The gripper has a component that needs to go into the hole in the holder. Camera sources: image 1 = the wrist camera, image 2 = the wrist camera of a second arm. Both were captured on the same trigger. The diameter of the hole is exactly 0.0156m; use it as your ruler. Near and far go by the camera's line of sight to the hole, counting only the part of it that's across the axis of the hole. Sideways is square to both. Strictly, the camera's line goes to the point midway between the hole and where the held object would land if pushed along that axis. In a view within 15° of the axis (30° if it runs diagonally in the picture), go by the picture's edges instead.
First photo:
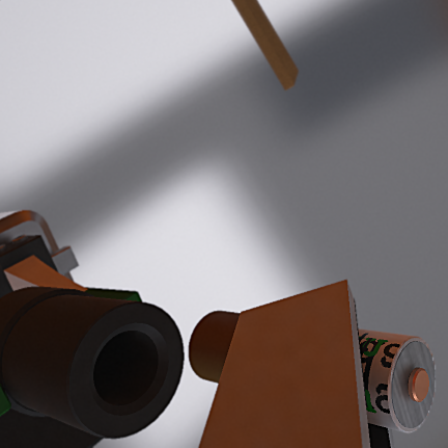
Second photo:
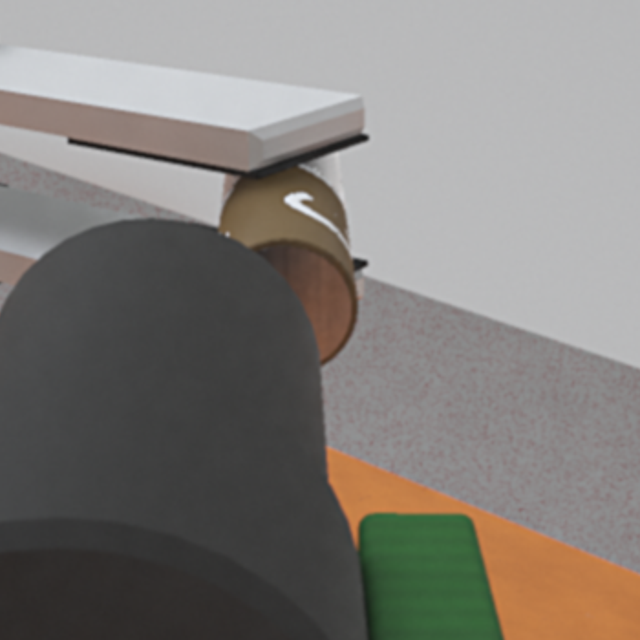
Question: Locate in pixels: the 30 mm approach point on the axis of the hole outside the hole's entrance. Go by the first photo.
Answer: [217, 389]
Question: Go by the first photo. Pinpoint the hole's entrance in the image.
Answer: [131, 368]
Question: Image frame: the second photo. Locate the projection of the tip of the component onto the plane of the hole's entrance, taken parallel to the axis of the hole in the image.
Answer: [285, 377]
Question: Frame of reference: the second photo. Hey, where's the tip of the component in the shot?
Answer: [284, 310]
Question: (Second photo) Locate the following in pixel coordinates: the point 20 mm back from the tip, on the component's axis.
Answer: [283, 241]
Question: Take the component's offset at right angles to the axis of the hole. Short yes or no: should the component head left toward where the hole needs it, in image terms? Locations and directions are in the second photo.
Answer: Yes
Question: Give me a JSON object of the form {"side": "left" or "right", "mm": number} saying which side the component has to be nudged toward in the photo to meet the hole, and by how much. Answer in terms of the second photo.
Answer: {"side": "left", "mm": 10.9}
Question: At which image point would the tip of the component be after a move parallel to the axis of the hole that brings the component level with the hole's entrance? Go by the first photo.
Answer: [170, 337]
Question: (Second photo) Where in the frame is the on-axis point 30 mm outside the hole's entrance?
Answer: [178, 263]
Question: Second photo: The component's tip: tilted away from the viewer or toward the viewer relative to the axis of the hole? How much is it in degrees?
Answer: Away, 1°
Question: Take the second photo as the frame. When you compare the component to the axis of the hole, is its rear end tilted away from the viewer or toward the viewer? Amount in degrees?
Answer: Toward, 1°
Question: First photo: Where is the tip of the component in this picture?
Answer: [214, 344]
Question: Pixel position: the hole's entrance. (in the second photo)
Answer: [156, 375]
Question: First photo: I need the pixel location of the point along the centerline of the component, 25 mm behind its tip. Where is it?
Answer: [299, 361]
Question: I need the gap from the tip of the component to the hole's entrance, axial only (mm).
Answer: 16.5 mm
